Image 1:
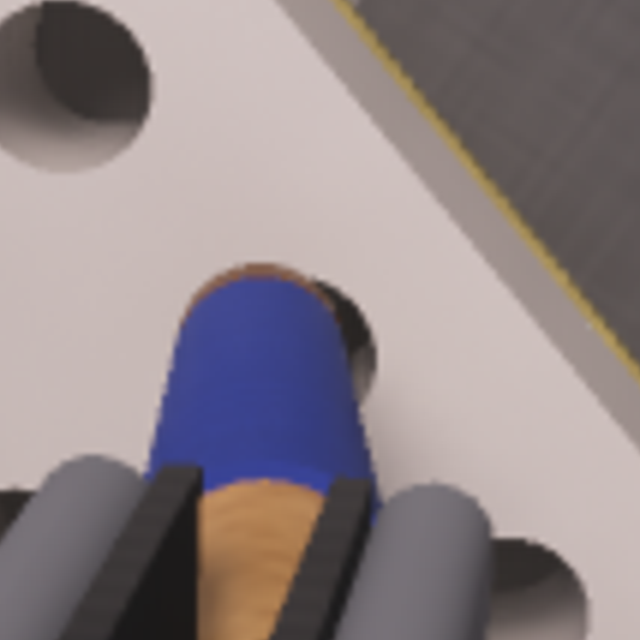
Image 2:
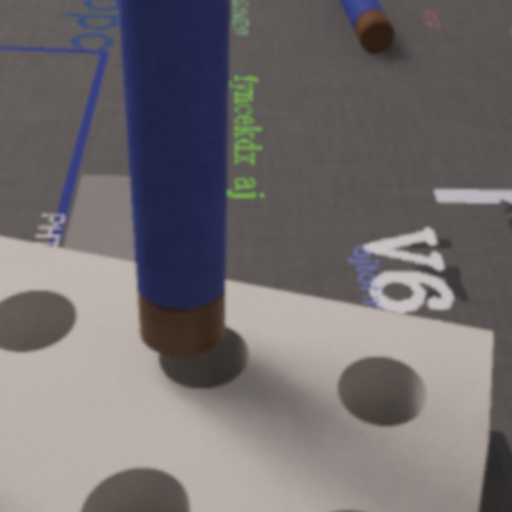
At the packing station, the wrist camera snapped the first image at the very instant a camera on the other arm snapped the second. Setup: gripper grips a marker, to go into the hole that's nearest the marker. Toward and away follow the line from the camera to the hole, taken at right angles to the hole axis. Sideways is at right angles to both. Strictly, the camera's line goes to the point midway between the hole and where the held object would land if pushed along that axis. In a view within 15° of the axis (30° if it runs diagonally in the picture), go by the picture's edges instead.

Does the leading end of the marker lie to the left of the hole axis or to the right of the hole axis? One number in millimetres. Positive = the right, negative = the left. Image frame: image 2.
-3.7
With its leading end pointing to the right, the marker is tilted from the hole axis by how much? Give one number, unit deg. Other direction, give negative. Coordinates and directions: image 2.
-1.9
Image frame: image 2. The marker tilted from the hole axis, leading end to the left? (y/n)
yes
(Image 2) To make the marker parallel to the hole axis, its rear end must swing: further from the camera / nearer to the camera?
nearer
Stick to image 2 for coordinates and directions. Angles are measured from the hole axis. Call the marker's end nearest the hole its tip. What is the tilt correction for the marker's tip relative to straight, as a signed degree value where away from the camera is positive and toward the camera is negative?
+7.9°
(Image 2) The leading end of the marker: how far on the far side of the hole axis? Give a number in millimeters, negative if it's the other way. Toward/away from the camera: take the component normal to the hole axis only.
1.3
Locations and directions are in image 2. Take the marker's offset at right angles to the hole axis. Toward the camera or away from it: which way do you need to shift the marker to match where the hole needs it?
Toward
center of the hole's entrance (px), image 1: (290, 359)
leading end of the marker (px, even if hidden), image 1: (259, 341)
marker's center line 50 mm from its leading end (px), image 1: (260, 440)
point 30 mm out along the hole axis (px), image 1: (260, 448)
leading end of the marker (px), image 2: (183, 334)
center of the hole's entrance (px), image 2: (204, 354)
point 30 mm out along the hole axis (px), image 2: (198, 234)
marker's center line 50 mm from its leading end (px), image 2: (176, 77)
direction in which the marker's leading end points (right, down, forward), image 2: [-0.11, 0.82, 0.56]
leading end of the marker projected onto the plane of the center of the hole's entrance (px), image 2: (184, 350)
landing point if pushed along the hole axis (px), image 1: (264, 329)
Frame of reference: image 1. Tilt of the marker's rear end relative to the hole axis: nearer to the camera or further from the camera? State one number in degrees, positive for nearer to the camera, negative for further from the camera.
7.4
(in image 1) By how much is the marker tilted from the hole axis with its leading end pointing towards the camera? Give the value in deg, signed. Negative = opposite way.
-7.4
